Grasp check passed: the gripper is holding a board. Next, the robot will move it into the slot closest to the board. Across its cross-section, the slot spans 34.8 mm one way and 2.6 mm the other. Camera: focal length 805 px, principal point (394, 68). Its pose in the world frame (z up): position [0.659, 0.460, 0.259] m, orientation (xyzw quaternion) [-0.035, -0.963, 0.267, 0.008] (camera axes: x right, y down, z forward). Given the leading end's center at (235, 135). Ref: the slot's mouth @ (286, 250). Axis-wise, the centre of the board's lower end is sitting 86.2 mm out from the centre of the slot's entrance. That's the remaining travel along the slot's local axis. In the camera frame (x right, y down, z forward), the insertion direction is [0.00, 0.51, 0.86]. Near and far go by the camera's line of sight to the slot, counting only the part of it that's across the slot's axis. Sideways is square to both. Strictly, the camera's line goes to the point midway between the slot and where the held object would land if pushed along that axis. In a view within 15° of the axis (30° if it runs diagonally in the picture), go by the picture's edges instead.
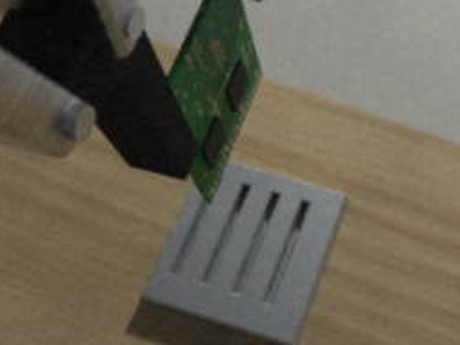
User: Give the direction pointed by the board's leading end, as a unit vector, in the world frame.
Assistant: [0.00, 0.00, -1.00]
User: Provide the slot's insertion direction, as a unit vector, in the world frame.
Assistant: [0.00, 0.00, -1.00]
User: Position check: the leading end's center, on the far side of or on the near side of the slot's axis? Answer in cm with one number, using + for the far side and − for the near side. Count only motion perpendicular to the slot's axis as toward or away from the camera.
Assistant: 0.0
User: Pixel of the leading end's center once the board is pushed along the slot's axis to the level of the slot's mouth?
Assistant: (281, 254)
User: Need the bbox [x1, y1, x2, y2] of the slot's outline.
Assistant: [262, 200, 309, 303]
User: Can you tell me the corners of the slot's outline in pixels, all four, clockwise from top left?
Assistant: (301, 200), (309, 203), (270, 303), (262, 301)
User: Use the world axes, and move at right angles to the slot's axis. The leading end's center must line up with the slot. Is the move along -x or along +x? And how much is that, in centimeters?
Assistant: 0.2 cm -x
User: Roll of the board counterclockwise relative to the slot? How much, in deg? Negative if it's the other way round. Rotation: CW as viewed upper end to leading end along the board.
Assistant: 2.5
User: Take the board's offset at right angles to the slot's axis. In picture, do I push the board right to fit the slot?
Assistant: Yes
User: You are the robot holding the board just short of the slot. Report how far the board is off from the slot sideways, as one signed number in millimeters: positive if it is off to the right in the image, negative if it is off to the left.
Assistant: -2 mm
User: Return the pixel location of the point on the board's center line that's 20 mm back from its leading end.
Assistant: (218, 92)
